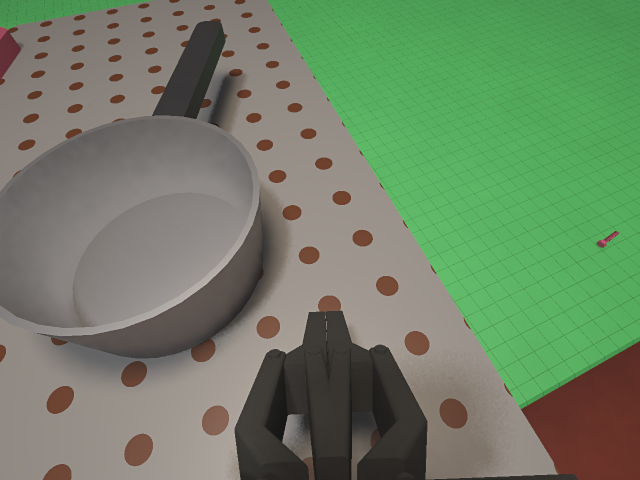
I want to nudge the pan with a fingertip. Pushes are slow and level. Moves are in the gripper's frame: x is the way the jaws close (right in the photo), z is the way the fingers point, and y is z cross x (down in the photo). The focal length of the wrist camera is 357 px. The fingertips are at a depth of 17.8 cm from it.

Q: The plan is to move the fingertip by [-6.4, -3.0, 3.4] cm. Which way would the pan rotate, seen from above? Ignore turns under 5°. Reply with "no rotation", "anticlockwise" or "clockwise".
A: no rotation

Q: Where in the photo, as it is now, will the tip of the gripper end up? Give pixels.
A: [210, 258]

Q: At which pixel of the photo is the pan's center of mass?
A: [158, 232]

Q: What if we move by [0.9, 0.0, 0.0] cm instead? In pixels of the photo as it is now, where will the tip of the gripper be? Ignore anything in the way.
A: [344, 330]

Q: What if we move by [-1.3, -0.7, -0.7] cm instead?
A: [299, 327]

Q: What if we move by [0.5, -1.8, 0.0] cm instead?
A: [335, 298]

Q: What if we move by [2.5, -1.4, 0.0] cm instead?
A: [376, 303]
